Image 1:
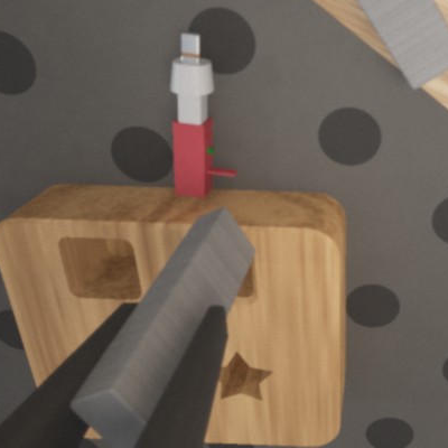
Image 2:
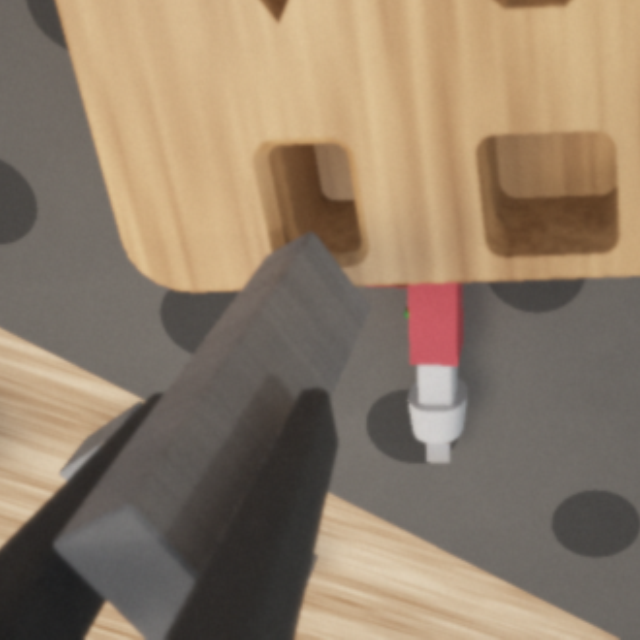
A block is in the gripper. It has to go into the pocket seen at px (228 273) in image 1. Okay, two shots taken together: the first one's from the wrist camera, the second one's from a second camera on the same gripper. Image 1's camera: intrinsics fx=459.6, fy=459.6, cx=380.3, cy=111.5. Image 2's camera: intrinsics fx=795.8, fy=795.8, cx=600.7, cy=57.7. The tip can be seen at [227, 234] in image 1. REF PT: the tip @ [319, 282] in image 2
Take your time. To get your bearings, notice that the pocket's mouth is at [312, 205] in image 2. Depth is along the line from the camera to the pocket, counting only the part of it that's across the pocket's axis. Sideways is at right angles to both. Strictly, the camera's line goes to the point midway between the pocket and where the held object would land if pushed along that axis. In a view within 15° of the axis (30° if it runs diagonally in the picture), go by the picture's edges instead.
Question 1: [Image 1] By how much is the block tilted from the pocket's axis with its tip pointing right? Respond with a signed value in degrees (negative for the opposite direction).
0
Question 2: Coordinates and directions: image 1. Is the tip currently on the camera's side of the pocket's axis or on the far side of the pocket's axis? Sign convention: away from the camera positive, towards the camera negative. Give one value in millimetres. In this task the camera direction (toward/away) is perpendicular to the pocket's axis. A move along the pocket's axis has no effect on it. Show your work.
Image 1: tip at [227, 234], pocket at [228, 273]
Image 2: tip at [319, 282], pocket at [312, 205]
Let g be the gap along the axis, d the offset away from image 1's camera, and s the offset to the right in image 1
s ≈ -6.4 mm
In image 1 it looks -10.8 mm out along the axis: 0.68 g + 0.73 d + 0.02 s = -10.8
In image 2 it looks 11.3 mm out along the axis: 0.57 g - 0.8 d + 0.17 s = 11.3
Solving: g = 0.5 mm, d = -15.1 mm
Answer: -15.1
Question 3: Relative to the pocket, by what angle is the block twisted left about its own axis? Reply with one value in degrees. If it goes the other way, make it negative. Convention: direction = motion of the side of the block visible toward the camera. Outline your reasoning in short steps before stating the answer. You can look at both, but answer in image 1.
Across its tip, its midline runs from [211, 212] to [242, 255]
Matched to the pocket, that would run from [224, 210] to [230, 257]
So it's rolled about 27° left
Answer: 27
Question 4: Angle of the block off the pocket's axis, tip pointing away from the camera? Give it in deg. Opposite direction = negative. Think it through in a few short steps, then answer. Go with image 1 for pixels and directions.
If it were straight, the block would be seen about 39° from end-on
It's seen about 42° from end-on
Its tail end leans 42 - 39 = 3° away from the camera, so its tip points towards the camera
Answer: -3
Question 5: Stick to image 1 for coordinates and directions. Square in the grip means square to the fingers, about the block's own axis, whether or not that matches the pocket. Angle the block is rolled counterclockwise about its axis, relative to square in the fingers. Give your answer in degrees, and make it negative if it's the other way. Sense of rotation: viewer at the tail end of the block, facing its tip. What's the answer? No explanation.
27
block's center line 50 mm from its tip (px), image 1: [150, 372]
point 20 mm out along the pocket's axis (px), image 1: [207, 318]
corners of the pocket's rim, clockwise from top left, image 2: [261, 149], [342, 146], [360, 257], [283, 260]
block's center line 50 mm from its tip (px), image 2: [195, 495]
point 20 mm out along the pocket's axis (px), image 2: [268, 267]
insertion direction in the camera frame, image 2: [0.00, -0.32, 0.95]
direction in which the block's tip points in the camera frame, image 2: [-0.02, -0.28, 0.96]
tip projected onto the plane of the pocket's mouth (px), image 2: [320, 280]
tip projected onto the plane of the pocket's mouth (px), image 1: [227, 233]
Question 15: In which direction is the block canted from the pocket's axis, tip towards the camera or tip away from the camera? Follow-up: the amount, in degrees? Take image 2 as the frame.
away, 3°
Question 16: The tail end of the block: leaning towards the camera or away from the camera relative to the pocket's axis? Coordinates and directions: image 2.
towards
